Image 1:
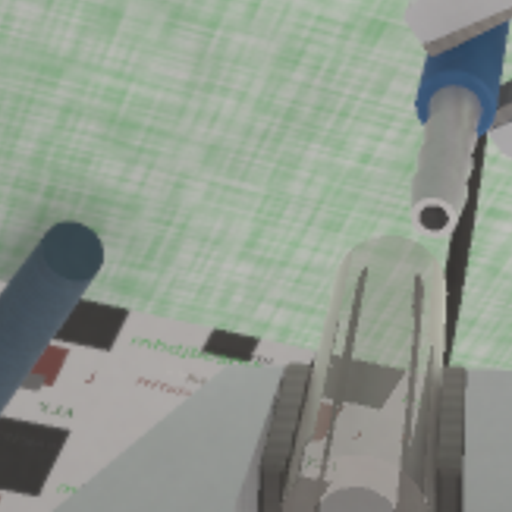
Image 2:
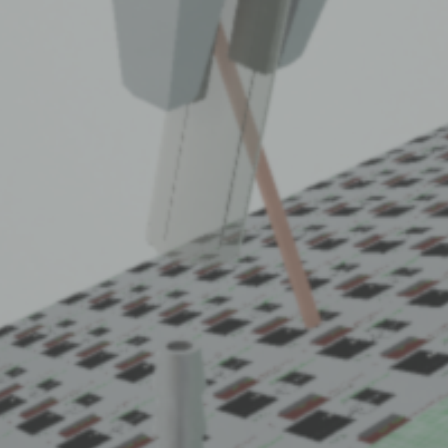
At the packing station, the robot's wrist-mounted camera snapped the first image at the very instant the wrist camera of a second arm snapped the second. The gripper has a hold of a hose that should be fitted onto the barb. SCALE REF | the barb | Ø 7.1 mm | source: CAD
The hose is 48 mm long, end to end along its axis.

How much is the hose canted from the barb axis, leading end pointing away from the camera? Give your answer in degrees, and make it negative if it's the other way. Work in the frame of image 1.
17
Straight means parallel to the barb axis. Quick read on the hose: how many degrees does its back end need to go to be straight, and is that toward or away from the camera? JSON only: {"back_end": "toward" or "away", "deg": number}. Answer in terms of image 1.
{"back_end": "away", "deg": 17}
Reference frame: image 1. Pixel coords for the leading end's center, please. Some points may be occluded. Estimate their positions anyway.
[389, 291]
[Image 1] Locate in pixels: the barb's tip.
[433, 218]
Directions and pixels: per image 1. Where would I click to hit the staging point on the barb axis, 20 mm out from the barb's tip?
[411, 333]
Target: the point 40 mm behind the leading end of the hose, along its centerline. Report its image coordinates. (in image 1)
[362, 479]
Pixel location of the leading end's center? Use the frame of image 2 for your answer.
[193, 240]
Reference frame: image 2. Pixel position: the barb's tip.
[179, 346]
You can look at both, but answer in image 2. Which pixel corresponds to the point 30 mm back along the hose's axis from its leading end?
[231, 29]
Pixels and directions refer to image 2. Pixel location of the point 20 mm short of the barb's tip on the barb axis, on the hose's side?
[177, 197]
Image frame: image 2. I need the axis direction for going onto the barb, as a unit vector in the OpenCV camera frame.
[0.00, 0.99, 0.12]
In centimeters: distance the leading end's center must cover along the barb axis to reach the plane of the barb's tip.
1.34 cm
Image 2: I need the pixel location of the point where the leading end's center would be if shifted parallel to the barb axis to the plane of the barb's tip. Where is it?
[194, 337]
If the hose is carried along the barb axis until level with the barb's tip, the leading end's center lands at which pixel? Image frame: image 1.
[406, 216]
